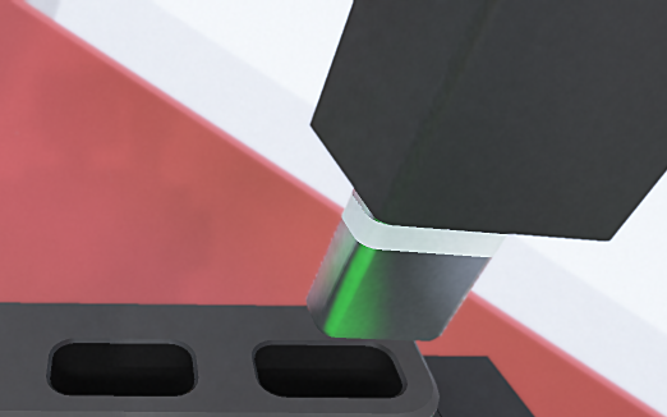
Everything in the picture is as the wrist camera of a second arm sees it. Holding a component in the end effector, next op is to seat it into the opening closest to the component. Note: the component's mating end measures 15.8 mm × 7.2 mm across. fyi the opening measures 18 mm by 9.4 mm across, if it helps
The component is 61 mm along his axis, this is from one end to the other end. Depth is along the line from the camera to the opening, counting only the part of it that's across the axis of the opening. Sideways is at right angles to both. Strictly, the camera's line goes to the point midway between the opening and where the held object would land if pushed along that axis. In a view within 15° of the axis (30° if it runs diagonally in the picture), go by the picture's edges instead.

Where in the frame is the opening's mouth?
(327, 367)
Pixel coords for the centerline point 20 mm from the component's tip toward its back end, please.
(459, 157)
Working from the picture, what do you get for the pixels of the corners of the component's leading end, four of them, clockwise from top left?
(302, 298), (416, 304), (441, 342), (321, 336)
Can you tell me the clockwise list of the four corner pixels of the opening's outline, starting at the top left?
(251, 342), (387, 343), (410, 395), (262, 394)
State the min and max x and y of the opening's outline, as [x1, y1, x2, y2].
[251, 342, 410, 395]
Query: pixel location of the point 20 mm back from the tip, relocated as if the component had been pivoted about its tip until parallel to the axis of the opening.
(435, 157)
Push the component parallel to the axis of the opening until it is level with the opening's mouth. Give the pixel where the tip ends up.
(352, 367)
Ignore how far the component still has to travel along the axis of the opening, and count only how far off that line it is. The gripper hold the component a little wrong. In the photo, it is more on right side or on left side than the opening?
Right side
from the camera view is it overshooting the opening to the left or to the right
to the right
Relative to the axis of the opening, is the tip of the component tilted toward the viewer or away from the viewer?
toward
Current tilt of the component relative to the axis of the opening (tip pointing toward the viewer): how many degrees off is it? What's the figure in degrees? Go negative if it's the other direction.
+4.2
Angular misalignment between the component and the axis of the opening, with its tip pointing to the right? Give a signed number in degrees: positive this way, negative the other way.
-6.0
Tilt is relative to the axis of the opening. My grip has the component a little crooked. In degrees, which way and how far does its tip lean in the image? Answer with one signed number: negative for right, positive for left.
6.0°
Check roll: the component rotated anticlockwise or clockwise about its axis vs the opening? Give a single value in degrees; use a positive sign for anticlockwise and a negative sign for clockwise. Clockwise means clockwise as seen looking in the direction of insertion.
+5.6
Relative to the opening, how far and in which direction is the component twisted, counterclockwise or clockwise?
It's twisted 5.6° counterclockwise.
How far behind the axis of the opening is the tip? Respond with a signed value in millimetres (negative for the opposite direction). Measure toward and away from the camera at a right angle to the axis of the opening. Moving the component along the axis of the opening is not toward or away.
+2
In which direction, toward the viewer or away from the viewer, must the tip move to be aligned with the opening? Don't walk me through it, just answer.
toward
